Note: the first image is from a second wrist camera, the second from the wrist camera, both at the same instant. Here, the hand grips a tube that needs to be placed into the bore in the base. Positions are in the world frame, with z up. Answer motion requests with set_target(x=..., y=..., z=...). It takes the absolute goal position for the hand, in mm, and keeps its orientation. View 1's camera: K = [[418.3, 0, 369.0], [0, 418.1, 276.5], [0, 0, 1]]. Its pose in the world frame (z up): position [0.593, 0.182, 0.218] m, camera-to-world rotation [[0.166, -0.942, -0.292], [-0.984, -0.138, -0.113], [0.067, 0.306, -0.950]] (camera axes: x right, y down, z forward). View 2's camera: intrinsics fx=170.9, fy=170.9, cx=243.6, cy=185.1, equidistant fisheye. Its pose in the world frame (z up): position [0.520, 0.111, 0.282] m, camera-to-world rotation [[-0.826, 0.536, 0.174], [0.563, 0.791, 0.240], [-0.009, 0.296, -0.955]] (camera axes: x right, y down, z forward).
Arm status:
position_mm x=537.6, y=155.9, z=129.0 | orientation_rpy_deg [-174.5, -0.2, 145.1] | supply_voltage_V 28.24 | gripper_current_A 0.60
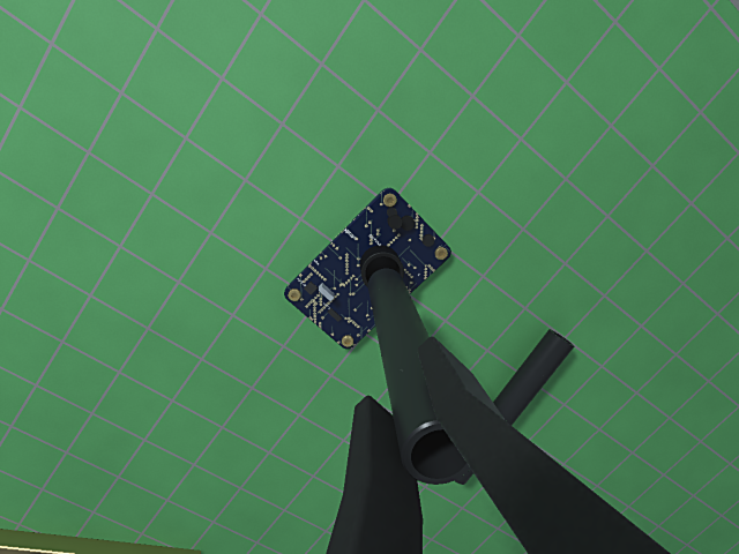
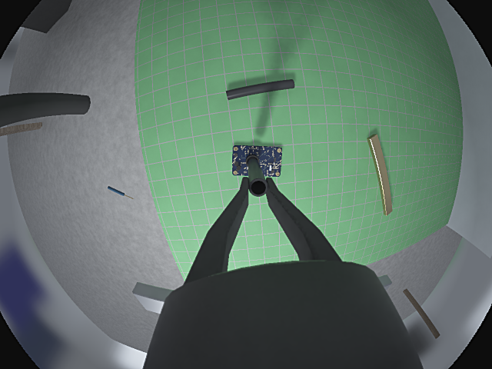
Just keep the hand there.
set_target(x=537.6, y=155.9, z=129.0)

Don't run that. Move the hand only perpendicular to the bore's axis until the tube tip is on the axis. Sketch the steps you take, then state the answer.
Now at x=537.6, y=155.9, z=129.0
Move by x=0.2, y=-0.4, z=0.0
x: 537.6 + 0.2 = 537.8
y: 155.9 - 0.4 = 155.5
z: 129.0 + 0.0 = 129.0
Final answer: set_target(x=537.8, y=155.5, z=129.0)
